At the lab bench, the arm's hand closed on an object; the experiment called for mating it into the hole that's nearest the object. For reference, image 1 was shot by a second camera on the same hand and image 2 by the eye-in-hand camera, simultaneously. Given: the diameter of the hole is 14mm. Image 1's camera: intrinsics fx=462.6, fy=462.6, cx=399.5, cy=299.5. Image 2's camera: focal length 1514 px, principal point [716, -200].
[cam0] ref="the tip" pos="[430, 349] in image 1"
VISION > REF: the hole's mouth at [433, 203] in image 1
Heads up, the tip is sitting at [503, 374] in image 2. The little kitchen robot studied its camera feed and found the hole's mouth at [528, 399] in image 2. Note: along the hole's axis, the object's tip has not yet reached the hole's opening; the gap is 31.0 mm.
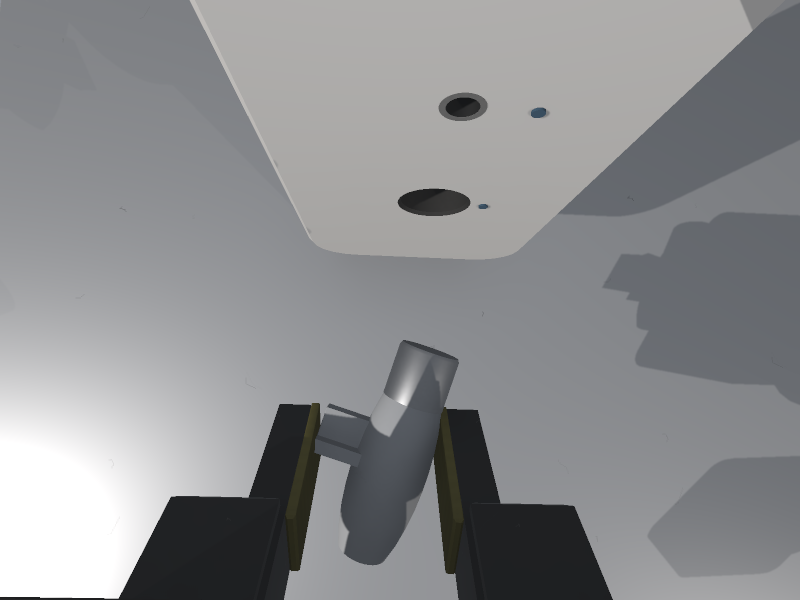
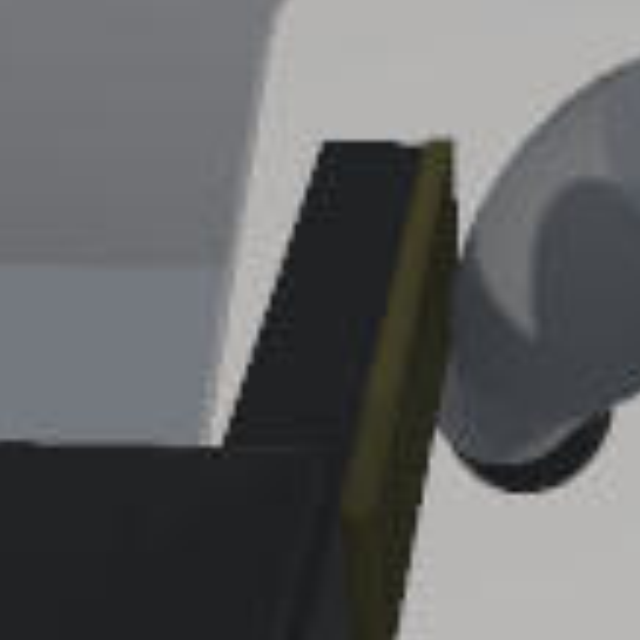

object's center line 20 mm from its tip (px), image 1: [397, 445]
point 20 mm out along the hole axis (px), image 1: [431, 296]
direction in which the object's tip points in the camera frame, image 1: [0.32, -0.95, -0.01]
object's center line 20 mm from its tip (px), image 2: [579, 281]
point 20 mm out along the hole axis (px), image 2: [512, 376]
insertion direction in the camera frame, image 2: [-0.05, 0.44, 0.90]
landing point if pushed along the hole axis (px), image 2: [530, 410]
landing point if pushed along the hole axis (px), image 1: [433, 201]
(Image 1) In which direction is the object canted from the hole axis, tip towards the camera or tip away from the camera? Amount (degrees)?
9 deg towards
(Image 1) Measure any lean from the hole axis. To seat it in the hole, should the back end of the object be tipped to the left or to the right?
right
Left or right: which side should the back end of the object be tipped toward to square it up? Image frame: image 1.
Right
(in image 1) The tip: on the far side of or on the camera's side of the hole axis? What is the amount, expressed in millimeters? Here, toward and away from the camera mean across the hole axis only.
0.9 mm to the camera's side
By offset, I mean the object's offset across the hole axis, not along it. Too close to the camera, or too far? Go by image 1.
Too close.
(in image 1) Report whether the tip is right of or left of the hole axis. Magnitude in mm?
0.1 mm left
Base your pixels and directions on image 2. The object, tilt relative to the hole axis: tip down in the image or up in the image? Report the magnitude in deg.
10 deg down
